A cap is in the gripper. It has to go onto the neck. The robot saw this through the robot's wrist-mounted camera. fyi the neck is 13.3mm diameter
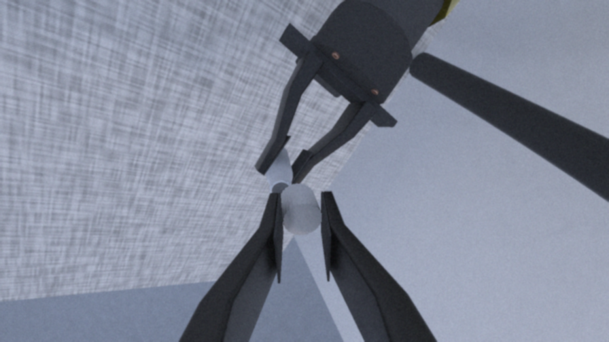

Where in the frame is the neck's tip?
x=281, y=191
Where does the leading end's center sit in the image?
x=297, y=198
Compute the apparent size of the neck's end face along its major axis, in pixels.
23
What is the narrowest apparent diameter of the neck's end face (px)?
21
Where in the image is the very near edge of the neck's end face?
x=279, y=180
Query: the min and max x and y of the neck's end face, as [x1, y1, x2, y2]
[269, 180, 292, 201]
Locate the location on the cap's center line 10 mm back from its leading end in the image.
x=300, y=209
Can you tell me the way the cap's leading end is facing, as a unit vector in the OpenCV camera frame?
[-0.17, -0.46, 0.87]
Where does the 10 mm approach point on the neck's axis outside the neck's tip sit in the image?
x=282, y=198
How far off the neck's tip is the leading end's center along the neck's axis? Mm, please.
15 mm
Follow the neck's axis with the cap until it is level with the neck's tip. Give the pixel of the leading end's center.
x=294, y=186
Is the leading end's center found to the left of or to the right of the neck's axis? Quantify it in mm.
8 mm right
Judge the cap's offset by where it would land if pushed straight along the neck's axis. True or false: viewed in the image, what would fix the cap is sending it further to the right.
False
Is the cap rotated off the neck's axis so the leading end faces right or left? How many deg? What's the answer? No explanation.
2 deg left
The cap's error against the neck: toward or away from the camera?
Toward
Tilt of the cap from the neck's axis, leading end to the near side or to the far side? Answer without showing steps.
Near side
